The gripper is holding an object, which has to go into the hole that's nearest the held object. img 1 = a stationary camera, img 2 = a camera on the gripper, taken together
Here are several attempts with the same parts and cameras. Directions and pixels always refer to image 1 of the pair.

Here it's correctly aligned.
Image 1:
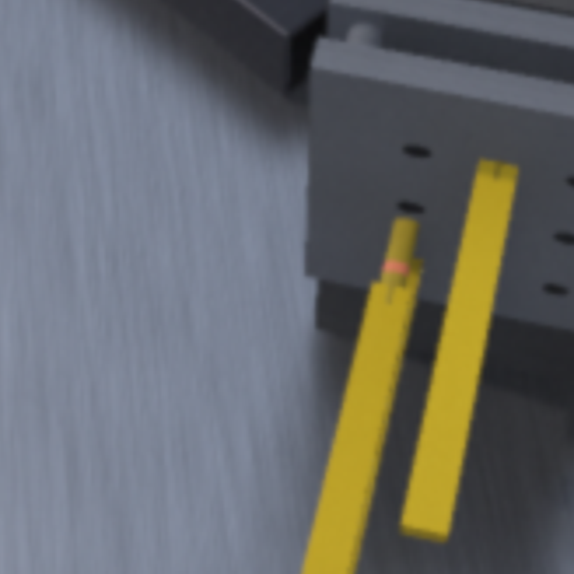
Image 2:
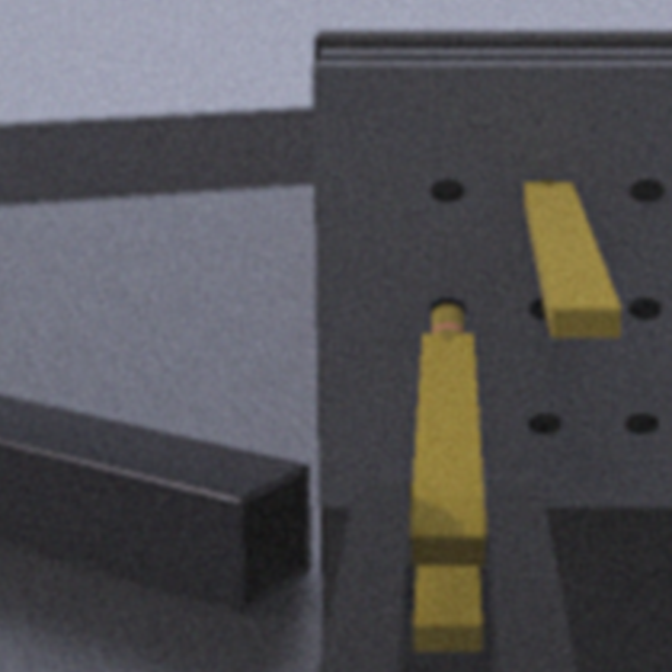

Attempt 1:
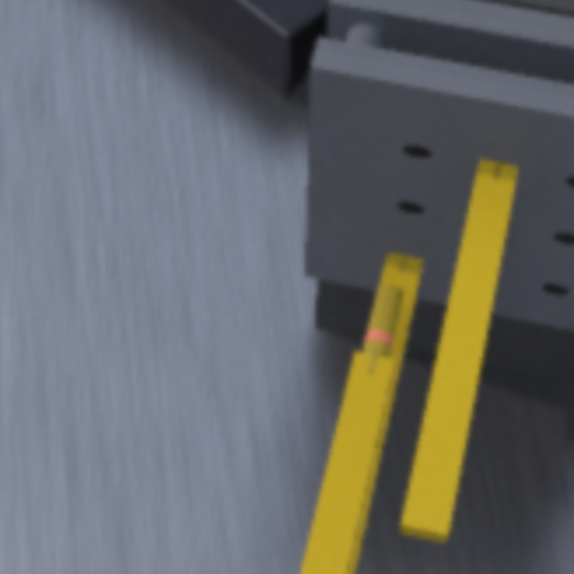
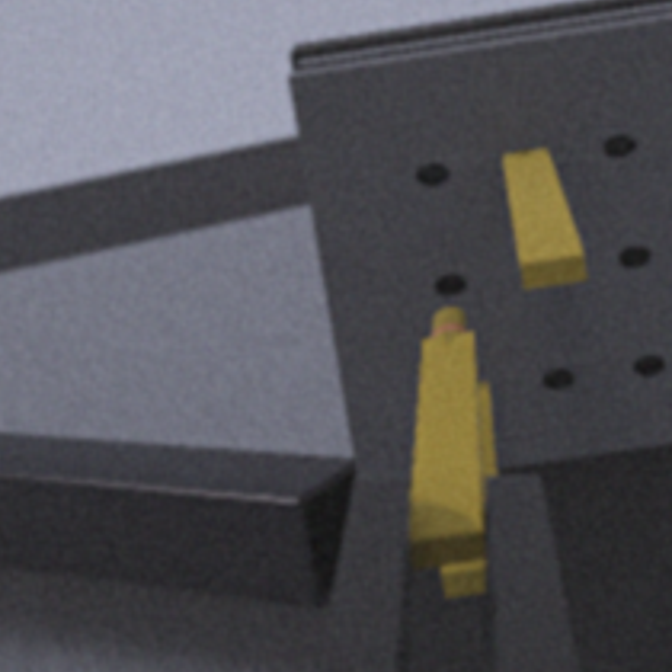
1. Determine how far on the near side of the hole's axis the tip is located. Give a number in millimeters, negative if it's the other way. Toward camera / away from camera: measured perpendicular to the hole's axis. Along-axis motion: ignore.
-0.1

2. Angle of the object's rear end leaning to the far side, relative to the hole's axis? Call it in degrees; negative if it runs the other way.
0

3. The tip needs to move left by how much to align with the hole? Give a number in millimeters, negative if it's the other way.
-0.1
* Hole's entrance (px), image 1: [410, 208]
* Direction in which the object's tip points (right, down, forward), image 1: [0.22, -0.78, 0.59]

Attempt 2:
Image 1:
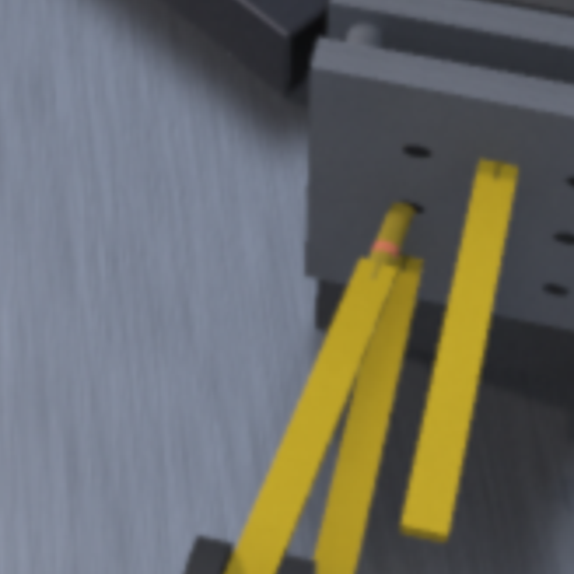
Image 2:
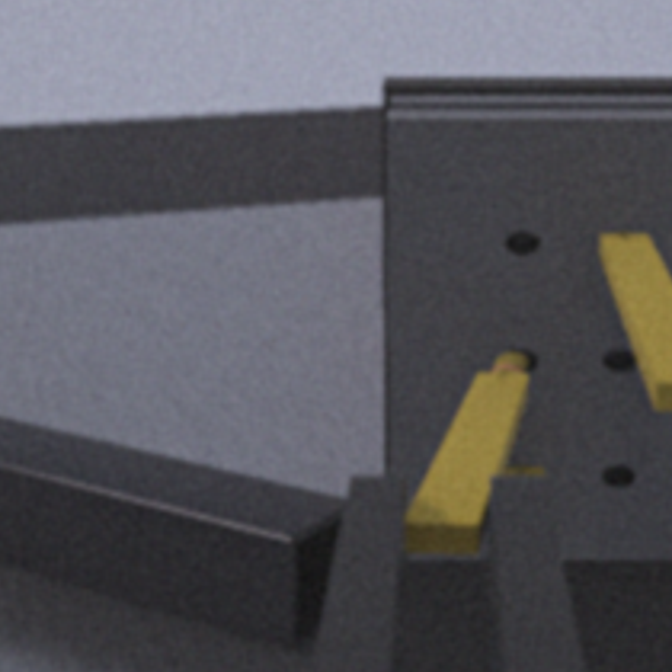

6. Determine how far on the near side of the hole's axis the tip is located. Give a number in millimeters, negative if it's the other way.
0.0

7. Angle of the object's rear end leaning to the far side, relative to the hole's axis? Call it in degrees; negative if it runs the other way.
-5

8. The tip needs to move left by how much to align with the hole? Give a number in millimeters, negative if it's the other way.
-1.1
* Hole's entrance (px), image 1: [410, 208]
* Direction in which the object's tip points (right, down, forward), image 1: [0.33, -0.70, 0.64]

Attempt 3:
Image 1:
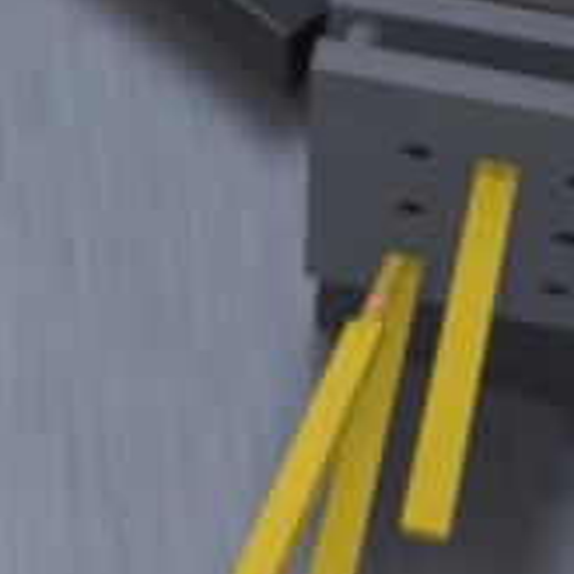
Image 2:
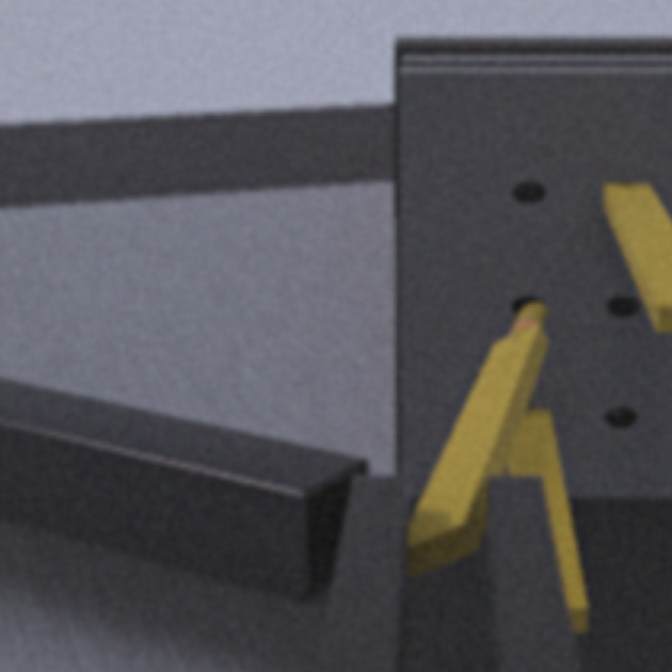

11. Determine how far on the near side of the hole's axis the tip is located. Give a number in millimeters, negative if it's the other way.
+2.0

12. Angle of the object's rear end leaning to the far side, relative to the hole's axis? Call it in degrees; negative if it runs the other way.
+1

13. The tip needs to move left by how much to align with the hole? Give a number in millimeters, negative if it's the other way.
0.0
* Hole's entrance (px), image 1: [410, 208]
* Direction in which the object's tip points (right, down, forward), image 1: [0.37, -0.75, 0.55]

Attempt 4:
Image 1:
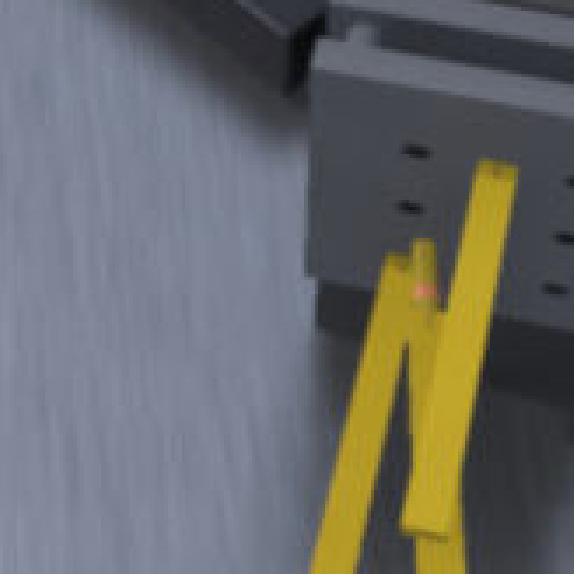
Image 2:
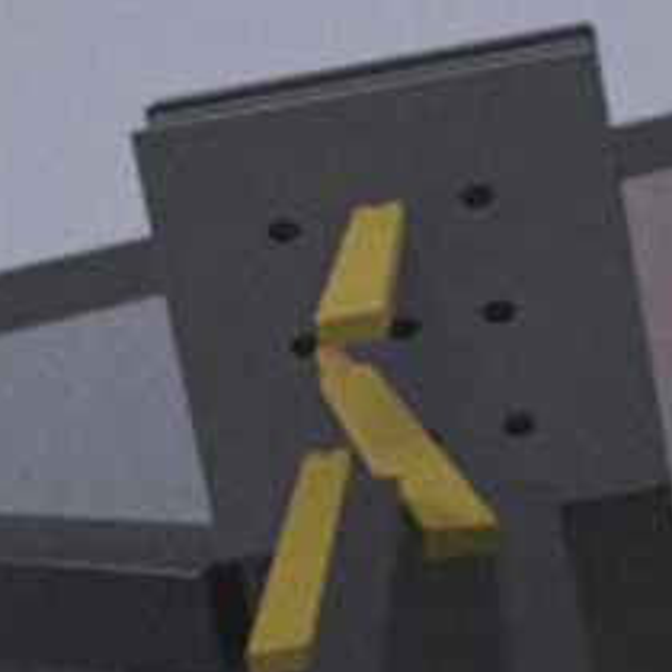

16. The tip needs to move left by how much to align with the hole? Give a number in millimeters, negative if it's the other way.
+3.1
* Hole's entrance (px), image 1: [410, 208]
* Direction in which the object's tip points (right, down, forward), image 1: [-0.01, -0.81, 0.59]
